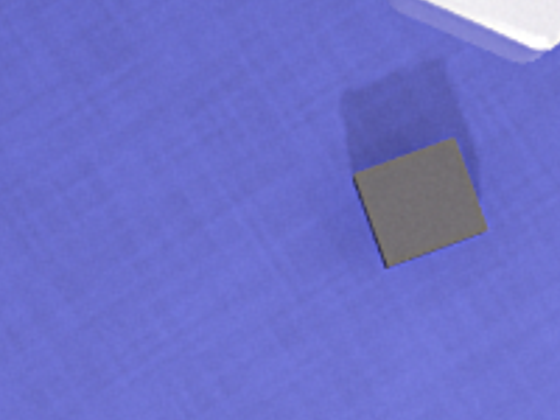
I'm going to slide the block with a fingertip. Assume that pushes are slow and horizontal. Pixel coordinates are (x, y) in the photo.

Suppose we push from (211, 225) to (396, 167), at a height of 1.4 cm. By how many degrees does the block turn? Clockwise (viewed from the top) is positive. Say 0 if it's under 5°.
44
